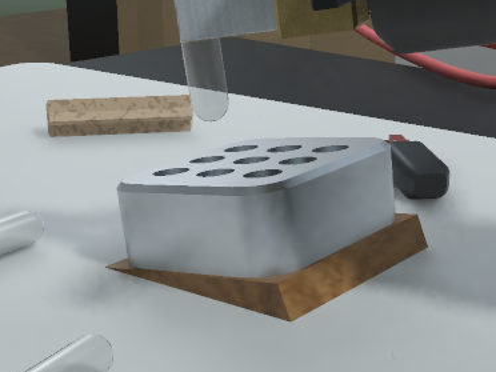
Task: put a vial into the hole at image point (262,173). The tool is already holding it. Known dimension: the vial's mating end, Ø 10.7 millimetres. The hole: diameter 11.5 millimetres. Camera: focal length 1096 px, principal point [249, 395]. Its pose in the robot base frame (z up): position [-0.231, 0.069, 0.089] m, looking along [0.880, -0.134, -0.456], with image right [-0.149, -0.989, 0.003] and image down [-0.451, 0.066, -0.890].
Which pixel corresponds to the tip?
[212, 121]

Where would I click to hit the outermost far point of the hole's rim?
[261, 170]

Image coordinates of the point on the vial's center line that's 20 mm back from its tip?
[201, 47]

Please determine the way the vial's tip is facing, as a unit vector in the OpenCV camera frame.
[0.15, 0.91, 0.38]

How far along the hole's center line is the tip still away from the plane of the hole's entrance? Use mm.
16 mm

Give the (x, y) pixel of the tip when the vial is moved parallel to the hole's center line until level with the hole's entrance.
[220, 175]

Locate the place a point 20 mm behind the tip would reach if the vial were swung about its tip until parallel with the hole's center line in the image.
[203, 47]

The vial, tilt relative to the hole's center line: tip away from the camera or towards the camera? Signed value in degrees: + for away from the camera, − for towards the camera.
1

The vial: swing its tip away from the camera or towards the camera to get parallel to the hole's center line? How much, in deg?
Towards, 1°

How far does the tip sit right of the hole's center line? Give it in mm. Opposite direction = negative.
-12

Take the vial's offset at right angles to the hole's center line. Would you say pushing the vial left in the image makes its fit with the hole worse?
Yes

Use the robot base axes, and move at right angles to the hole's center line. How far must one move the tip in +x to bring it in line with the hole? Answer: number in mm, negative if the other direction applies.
-6

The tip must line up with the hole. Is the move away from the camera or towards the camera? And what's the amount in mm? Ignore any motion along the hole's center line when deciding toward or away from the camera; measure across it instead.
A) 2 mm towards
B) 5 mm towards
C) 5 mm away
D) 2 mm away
B

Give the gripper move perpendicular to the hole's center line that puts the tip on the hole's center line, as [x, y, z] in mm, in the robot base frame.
[-6.1, -11.4, 1.9]

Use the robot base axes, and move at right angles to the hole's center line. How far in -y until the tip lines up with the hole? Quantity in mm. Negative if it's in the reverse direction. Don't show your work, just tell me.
11

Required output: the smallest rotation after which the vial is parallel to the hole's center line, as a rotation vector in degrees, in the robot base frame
[2, 0, 0]

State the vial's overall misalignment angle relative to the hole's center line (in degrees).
2°
